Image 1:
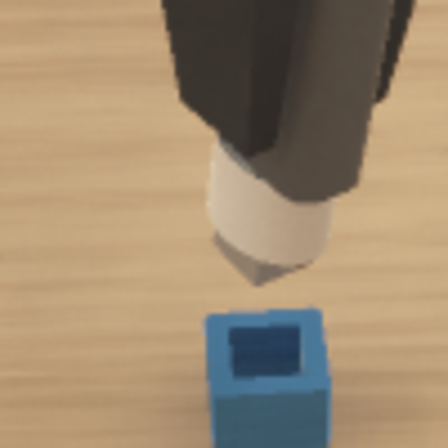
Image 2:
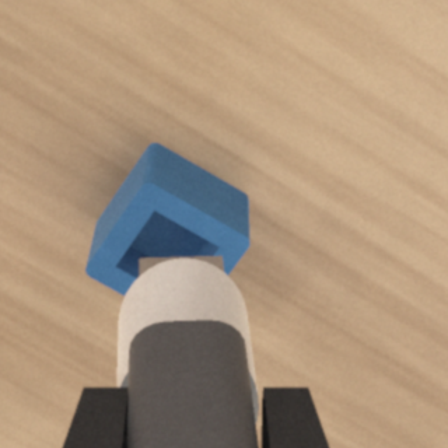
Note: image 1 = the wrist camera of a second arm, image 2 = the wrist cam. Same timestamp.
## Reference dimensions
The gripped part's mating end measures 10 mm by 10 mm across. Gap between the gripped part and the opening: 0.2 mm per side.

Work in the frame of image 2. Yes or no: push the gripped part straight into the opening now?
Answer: No. Tilt the gripped part's back end 5° left and 5° towards the camera, pivoting on its tip. Roll it 32° clockwise, as seen from its back end. Move the gripped part 0.22 cm left and 0.43 cm away from the camera. Then slide it straight in.
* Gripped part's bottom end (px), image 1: (263, 255)
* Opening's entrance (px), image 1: (266, 351)
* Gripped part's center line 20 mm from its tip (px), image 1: (279, 143)
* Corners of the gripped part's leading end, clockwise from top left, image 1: (215, 246), (270, 223), (310, 264), (255, 288)
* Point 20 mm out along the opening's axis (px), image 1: (265, 243)
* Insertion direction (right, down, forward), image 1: [-0.01, 0.69, 0.73]
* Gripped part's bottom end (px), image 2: (181, 288)
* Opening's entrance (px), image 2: (167, 257)
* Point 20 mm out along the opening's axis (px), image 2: (157, 347)
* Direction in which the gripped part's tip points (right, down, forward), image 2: [-0.05, -0.42, 0.91]
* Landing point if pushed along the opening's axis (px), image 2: (185, 231)
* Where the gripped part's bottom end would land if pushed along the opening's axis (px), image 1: (264, 328)
